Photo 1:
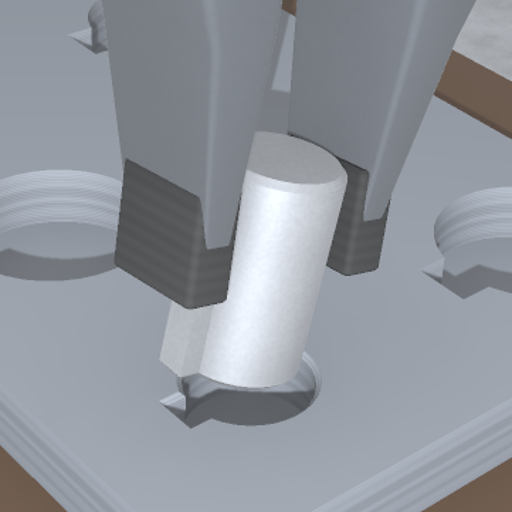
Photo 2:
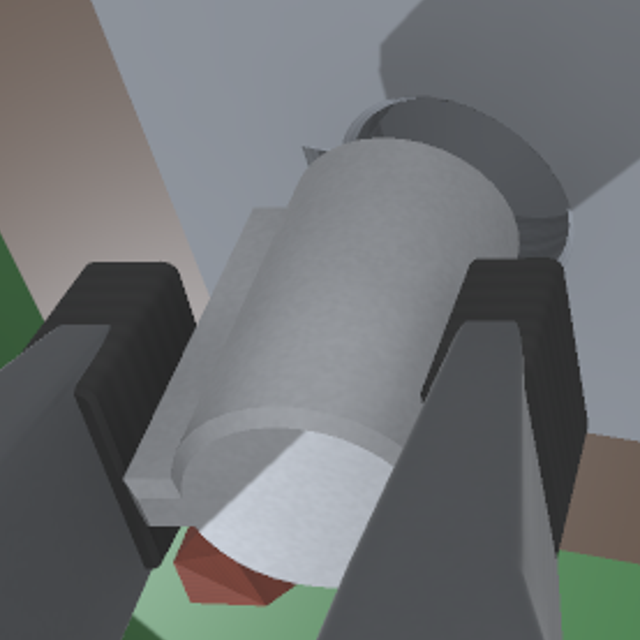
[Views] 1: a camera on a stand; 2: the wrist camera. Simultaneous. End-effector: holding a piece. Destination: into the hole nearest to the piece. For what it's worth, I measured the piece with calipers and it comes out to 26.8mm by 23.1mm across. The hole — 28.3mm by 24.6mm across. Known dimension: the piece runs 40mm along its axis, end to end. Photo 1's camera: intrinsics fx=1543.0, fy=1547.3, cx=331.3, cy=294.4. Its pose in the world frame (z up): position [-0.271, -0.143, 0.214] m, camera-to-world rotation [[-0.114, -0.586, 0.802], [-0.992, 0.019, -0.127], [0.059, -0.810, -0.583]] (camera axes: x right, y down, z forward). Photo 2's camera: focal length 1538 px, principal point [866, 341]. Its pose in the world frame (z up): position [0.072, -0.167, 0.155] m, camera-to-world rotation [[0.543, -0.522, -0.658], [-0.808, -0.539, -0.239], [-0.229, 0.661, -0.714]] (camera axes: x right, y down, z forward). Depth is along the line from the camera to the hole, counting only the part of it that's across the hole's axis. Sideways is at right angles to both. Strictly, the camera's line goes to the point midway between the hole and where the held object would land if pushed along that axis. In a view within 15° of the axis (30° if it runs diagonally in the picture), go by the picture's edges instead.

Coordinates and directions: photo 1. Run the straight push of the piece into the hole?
No. Swing the piece's back end 10° left and 8° to the near side, pivoting on its leading end. Shift the piece 2.7 mm right and 1.1 mm to the far side. Then guide it straight in.

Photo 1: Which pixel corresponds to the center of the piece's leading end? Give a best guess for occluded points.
[235, 358]

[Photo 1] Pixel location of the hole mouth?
[249, 378]

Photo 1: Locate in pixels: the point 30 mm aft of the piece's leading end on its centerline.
[270, 208]

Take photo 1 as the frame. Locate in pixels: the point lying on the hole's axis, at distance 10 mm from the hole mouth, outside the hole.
[250, 334]

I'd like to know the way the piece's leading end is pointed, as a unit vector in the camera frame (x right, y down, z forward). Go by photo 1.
[-0.23, 0.87, 0.44]

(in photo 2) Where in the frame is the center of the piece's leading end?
[409, 222]

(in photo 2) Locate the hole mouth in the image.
[456, 201]

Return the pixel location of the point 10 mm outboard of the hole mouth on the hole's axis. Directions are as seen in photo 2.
[416, 260]

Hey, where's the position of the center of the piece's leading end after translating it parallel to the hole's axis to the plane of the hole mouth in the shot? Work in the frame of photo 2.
[431, 191]

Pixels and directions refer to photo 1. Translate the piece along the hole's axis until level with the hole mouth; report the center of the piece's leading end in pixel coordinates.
[234, 381]

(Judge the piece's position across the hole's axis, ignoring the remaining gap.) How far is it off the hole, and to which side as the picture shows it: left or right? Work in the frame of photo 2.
2.7 mm to the left

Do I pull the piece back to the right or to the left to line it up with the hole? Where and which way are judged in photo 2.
right
